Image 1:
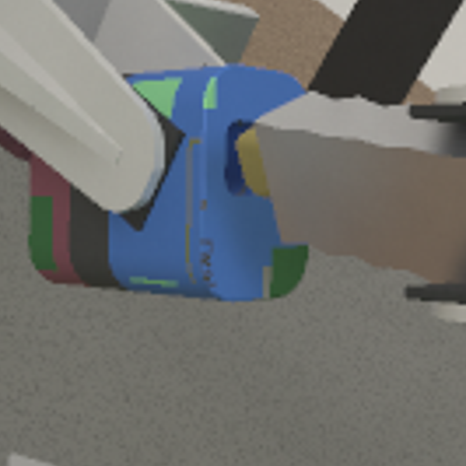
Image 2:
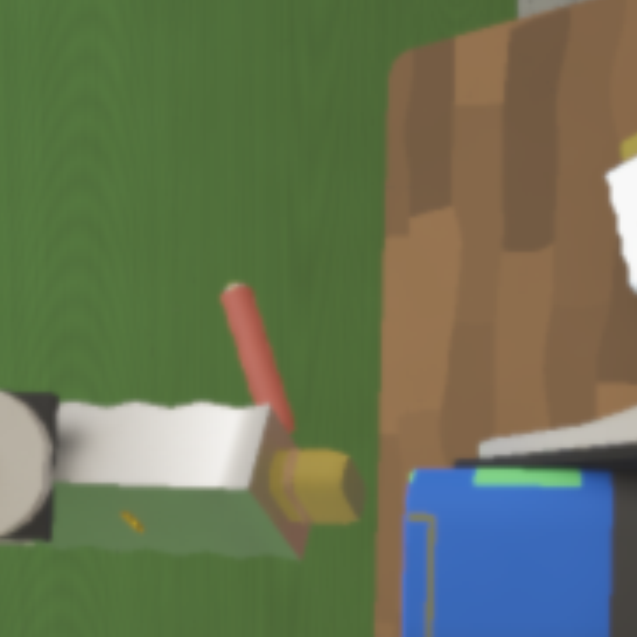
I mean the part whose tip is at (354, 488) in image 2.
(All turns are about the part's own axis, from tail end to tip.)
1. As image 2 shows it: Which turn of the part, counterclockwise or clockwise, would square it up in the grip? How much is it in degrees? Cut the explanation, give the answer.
Counterclockwise, 26°

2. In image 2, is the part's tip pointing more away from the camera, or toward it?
Toward
